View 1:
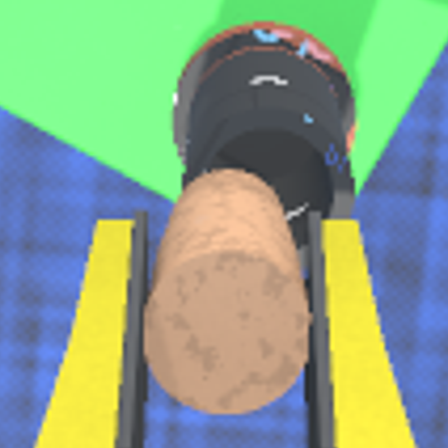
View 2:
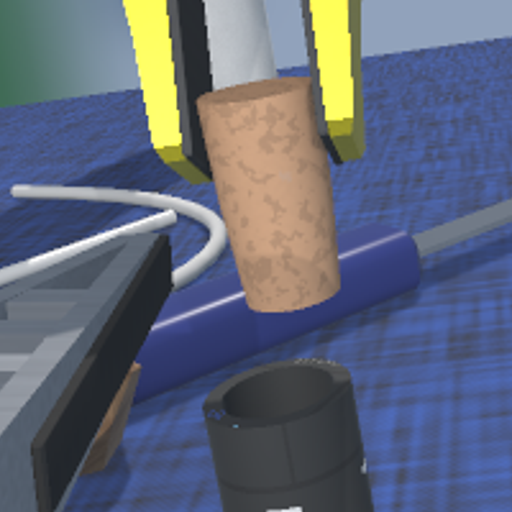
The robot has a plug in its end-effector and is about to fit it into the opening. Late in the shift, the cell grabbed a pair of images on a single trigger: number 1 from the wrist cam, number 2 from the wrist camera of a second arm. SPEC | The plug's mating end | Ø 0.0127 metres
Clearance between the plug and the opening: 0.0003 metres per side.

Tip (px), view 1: [227, 225]
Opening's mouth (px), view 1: [268, 192]
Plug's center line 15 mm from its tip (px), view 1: [227, 288]
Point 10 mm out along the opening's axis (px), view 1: [270, 227]
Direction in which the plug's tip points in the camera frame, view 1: [-0.02, -0.09, 1.00]
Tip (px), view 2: [294, 293]
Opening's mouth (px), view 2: [277, 391]
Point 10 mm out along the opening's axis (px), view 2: [262, 311]
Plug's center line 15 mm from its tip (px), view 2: [271, 167]
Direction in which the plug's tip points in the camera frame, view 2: [0.15, 0.97, 0.18]
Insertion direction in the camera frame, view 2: [0.14, 0.97, 0.19]
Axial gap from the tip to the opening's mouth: 11.8 mm
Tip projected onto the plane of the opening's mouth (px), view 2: [311, 388]
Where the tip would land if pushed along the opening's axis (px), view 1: [228, 184]
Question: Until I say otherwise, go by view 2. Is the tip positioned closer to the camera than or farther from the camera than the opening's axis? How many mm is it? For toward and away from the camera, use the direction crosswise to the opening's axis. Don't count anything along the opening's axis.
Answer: 1.4 mm closer
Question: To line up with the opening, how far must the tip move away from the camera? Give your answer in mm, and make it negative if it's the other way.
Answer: 1.4
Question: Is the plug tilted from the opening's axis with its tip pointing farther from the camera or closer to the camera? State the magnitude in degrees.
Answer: 0 degrees
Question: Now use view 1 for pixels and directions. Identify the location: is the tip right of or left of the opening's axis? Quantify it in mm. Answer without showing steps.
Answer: 4.0 mm left
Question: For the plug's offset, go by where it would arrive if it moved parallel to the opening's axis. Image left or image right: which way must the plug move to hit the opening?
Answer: Image right
